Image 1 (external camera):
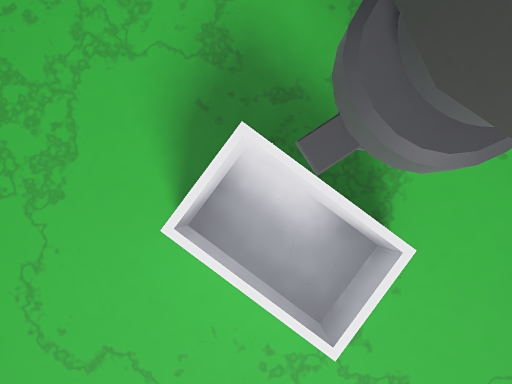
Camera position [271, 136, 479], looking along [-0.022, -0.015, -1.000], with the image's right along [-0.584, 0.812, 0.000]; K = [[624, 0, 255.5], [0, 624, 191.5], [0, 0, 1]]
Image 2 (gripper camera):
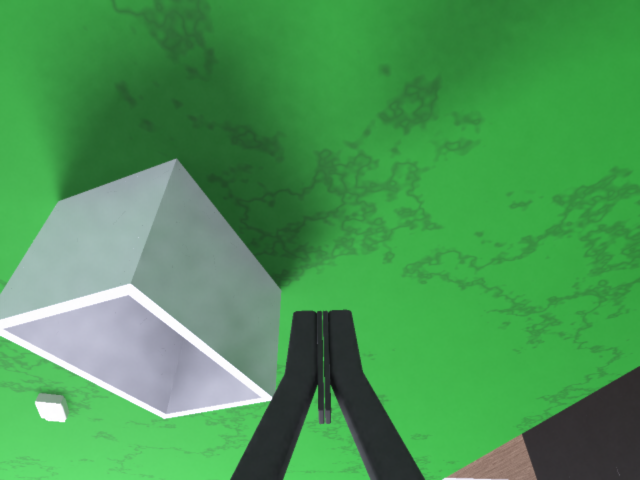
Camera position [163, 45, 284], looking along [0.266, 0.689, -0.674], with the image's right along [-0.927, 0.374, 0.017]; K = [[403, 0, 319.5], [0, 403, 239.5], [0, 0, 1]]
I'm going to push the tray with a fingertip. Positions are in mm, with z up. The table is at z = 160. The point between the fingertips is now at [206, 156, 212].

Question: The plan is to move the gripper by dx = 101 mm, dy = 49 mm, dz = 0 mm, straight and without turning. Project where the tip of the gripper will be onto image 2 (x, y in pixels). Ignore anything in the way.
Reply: [167, 411]

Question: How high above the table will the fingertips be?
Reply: 52 mm

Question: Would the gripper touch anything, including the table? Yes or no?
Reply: Yes

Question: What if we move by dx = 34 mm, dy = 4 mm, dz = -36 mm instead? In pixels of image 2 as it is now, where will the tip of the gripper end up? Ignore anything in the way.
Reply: [250, 266]

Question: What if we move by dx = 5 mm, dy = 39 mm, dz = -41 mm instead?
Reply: [340, 286]

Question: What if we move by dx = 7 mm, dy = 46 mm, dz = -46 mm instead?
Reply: [340, 287]

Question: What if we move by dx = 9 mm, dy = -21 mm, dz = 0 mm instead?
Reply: [270, 293]
